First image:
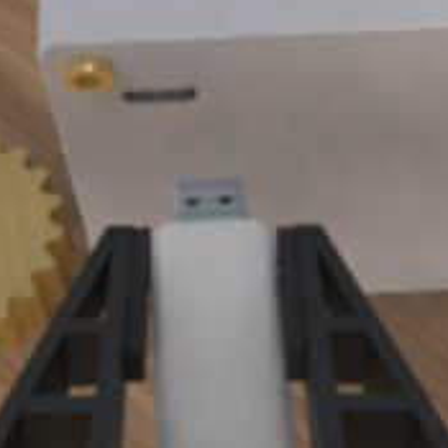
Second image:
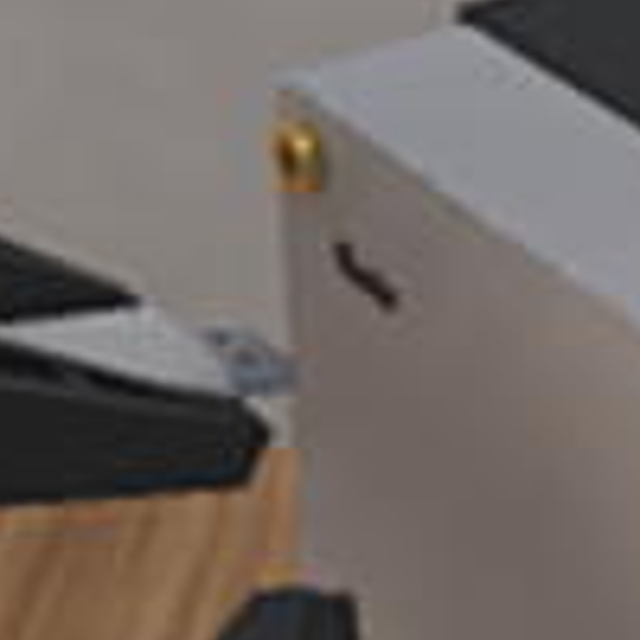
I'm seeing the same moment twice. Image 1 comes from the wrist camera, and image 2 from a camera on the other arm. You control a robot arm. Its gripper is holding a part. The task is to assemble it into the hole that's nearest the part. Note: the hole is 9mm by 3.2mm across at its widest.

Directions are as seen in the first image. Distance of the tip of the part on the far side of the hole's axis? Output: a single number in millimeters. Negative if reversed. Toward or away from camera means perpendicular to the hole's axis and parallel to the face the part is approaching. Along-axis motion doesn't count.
0
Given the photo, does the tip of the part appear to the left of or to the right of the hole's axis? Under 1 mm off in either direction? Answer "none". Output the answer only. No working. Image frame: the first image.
Right
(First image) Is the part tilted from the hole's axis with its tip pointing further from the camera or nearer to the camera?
Further
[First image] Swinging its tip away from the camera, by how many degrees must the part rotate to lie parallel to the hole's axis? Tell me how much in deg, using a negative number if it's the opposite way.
-13
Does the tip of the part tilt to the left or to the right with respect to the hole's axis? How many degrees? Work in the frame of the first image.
1° left
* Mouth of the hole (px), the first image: [159, 94]
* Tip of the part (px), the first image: [207, 184]
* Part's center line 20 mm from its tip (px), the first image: [218, 339]
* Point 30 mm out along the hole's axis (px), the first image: [165, 342]
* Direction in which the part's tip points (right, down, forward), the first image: [-0.05, -0.72, 0.69]
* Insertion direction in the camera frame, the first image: [-0.04, -0.85, 0.52]
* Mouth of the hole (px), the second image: [366, 275]
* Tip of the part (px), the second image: [269, 357]
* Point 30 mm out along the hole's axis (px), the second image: [4, 400]
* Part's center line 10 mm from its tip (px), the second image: [149, 374]
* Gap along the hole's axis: 12 mm
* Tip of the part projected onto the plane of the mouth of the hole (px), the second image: [403, 309]
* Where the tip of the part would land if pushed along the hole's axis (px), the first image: [203, 95]
